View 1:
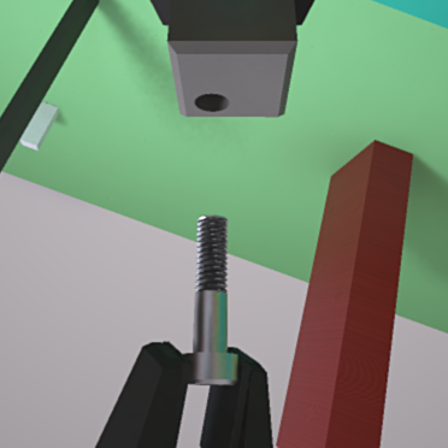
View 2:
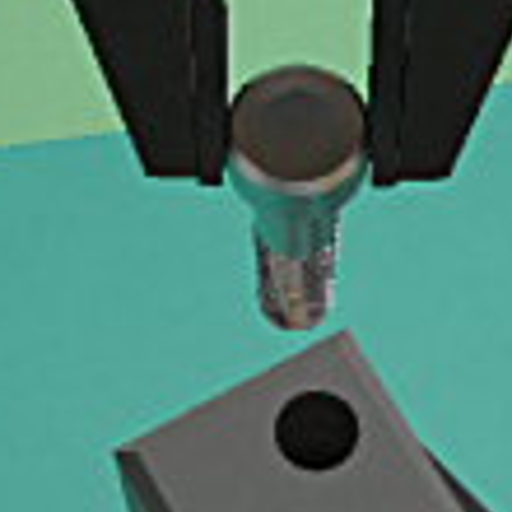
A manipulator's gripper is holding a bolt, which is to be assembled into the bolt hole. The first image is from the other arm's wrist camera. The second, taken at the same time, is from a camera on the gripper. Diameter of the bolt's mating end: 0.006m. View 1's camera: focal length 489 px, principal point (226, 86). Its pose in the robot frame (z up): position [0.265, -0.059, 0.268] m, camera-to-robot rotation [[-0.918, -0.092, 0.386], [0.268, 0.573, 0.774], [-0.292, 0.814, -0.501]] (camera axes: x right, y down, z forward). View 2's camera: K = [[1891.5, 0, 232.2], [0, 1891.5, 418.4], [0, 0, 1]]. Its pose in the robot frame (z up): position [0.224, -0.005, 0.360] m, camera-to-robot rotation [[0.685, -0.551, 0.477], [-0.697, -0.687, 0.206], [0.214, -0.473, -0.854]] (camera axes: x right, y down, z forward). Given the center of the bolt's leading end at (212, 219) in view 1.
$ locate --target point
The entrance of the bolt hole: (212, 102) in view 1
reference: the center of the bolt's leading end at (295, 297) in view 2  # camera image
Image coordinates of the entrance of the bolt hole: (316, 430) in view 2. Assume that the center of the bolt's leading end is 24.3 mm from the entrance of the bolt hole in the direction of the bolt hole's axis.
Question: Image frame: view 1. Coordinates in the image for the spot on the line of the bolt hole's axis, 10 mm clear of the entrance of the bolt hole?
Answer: (210, 145)
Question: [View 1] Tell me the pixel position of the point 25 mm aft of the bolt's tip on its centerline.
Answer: (209, 369)
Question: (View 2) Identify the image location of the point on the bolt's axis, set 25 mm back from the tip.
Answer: (297, 140)
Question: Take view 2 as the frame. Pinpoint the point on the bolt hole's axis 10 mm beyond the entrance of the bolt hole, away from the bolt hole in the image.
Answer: (318, 390)
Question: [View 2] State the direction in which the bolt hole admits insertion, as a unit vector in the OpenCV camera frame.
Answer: [0.03, 0.34, 0.94]
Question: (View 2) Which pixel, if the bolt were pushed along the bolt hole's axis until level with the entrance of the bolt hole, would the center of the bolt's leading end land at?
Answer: (294, 407)
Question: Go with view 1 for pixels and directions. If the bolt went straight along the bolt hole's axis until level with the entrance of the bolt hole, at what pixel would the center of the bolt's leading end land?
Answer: (215, 109)
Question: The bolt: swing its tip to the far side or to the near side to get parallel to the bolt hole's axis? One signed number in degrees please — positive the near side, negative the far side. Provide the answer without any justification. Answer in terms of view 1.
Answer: 0
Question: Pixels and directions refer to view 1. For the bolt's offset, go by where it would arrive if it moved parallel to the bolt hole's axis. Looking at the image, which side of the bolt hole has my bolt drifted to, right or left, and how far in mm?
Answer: Right, 0.8 mm
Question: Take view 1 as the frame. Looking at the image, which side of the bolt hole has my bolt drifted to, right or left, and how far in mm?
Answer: Right, 0.8 mm
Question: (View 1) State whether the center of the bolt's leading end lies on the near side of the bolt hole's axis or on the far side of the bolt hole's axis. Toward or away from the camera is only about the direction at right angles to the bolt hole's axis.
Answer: far side
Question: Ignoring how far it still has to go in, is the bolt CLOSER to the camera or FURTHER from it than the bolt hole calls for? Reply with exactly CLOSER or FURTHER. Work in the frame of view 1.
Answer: FURTHER
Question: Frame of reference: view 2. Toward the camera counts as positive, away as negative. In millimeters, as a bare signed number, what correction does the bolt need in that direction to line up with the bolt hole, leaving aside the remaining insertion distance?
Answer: 2.1
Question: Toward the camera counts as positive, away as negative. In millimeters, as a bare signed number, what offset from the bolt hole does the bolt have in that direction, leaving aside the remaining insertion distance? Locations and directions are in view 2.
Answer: -2.1
